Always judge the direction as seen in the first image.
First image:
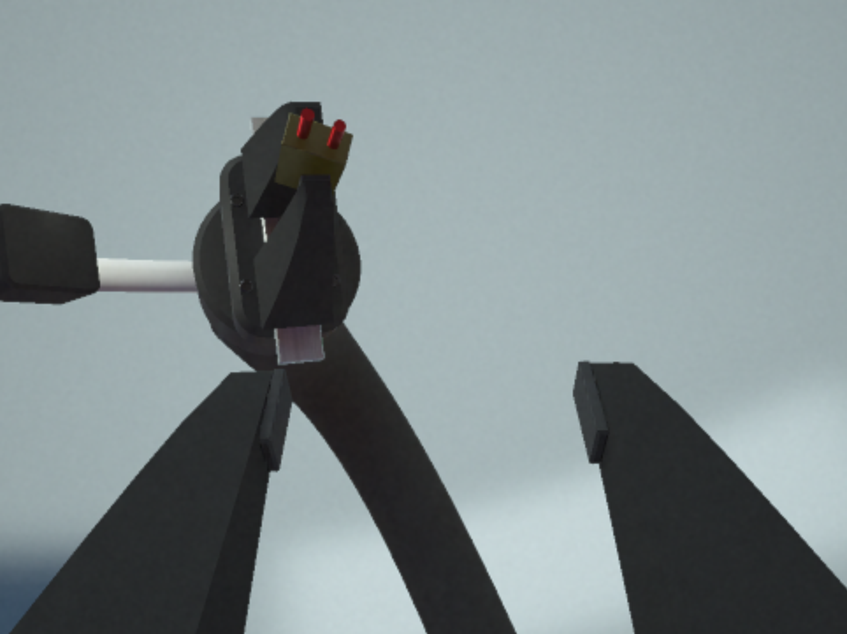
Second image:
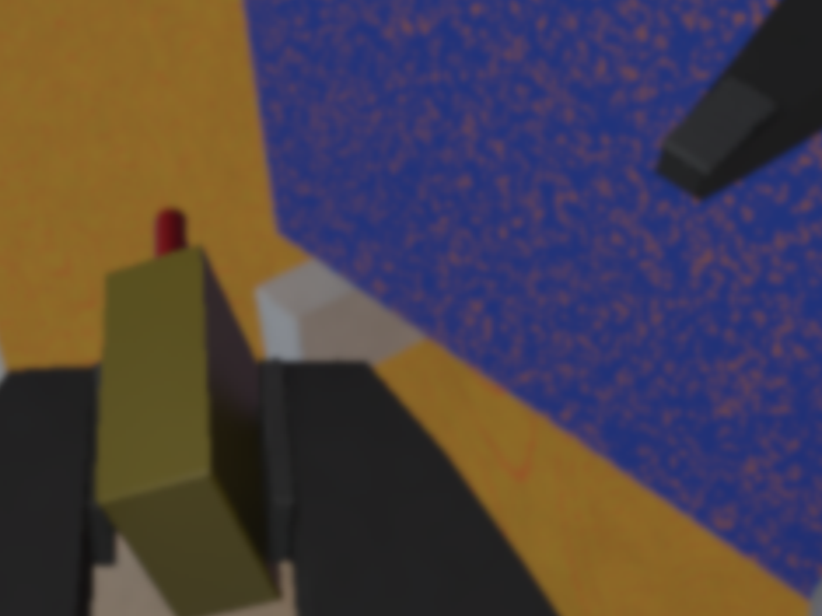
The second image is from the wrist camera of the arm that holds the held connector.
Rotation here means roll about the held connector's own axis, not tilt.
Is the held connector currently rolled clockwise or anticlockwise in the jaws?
clockwise
